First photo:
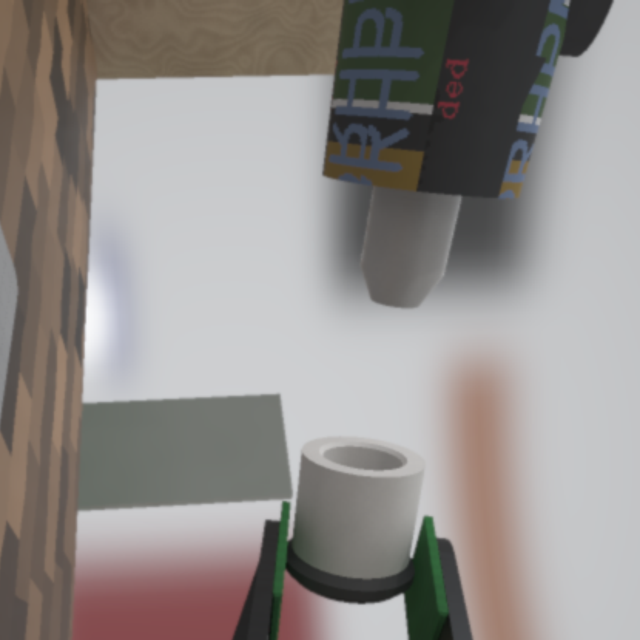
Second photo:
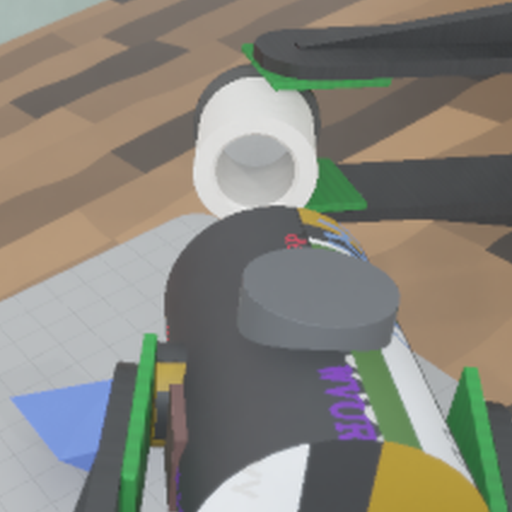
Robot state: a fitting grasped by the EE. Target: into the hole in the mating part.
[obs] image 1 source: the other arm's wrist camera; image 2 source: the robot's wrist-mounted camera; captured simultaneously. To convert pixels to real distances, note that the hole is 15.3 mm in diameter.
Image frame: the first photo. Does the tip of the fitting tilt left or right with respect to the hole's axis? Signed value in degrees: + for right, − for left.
-3
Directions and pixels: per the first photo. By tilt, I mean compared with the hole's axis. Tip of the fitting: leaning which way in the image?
Left
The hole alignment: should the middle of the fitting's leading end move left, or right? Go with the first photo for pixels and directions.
left
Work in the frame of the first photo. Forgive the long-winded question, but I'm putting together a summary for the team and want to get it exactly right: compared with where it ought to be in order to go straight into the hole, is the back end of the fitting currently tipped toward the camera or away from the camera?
Toward
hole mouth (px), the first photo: (362, 455)
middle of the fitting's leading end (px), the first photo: (395, 301)
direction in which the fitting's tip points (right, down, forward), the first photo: [-0.09, 0.88, 0.46]
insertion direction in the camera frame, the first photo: [-0.07, 0.94, 0.34]
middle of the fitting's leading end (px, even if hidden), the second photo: (252, 239)
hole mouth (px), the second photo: (254, 173)
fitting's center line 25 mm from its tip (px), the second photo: (273, 319)
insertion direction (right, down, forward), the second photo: [0.13, -0.55, 0.83]
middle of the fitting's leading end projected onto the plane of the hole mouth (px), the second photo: (254, 164)
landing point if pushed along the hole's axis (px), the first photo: (372, 455)
